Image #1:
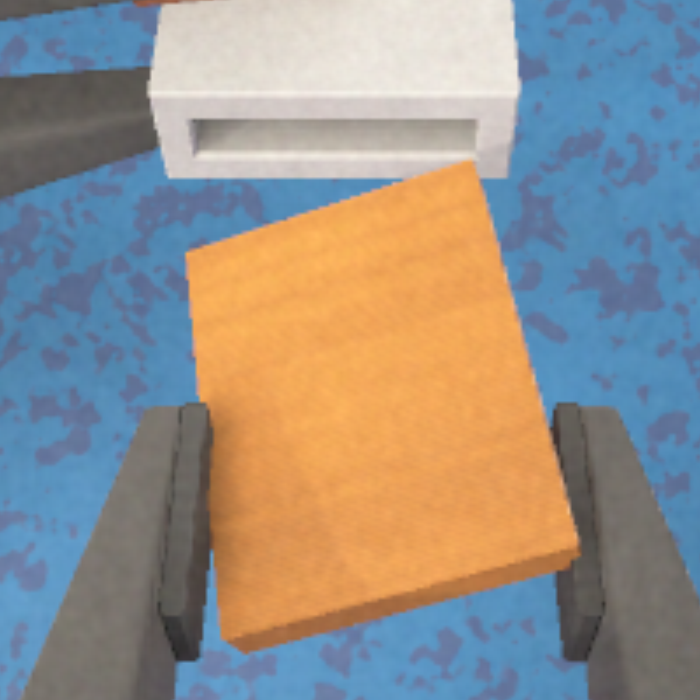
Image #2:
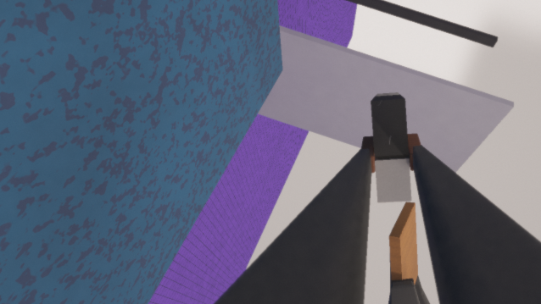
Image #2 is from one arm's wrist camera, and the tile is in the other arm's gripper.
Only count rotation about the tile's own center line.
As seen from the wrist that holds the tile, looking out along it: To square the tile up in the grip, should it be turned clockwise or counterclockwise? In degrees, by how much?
17 deg clockwise
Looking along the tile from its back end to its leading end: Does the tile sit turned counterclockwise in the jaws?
Yes
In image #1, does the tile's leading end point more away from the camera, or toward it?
Away
